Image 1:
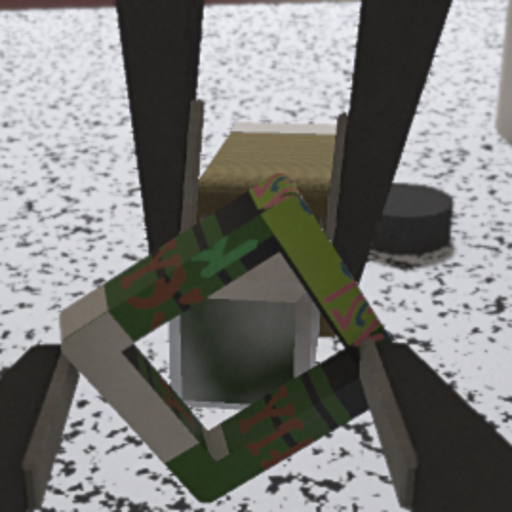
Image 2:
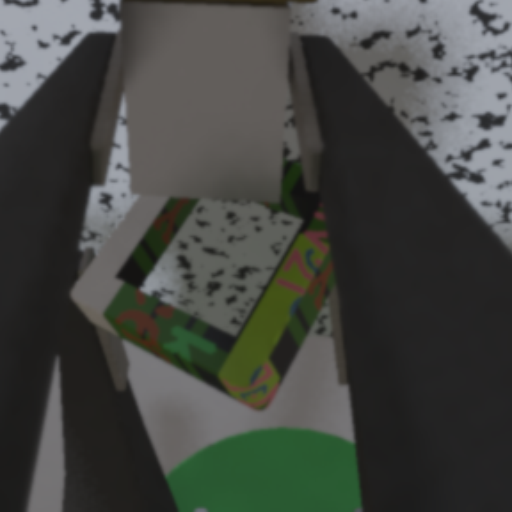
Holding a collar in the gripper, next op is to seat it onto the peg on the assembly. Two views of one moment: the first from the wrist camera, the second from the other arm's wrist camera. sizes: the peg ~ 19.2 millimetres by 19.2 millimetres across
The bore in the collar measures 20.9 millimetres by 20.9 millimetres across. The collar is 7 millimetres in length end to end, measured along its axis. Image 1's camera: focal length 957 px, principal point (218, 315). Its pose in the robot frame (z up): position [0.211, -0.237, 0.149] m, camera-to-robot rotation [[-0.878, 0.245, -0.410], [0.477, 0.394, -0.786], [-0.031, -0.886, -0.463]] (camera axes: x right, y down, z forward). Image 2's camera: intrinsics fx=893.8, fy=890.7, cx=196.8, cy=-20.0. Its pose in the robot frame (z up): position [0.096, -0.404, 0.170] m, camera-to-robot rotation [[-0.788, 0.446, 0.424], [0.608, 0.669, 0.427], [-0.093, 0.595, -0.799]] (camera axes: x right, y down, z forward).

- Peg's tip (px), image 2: (209, 158)
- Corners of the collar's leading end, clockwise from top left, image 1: (53, 314), (283, 166), (399, 352), (195, 473)
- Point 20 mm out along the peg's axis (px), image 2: (209, 258)
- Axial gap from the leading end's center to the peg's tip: 8.7 mm
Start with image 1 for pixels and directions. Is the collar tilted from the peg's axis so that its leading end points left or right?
Left
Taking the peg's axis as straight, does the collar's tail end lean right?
Yes
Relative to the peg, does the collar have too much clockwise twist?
No.
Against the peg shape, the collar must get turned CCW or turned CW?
CW
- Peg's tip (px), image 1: (237, 352)
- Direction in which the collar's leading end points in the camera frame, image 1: [-0.18, -0.52, 0.84]
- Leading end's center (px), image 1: (235, 334)
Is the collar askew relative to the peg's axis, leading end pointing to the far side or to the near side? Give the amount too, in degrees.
4 deg to the near side
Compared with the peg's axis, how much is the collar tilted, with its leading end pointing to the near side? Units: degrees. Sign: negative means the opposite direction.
4
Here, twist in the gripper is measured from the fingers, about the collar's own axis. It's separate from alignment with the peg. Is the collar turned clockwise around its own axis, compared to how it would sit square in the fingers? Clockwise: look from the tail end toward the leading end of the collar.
No
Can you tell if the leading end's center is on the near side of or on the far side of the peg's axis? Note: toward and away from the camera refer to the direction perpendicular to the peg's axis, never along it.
Near side
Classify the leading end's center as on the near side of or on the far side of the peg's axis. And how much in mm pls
6.6 mm to the near side
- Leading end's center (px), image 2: (213, 239)
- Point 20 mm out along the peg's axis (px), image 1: (213, 426)
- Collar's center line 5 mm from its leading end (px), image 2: (224, 259)
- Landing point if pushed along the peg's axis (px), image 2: (213, 193)
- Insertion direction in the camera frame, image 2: [0.00, -0.85, -0.52]
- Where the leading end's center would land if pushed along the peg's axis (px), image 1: (244, 307)
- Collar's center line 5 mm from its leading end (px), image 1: (243, 357)
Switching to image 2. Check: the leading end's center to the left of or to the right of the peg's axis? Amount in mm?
0.5 mm right
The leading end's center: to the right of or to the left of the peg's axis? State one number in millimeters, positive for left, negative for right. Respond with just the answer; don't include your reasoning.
-0.5
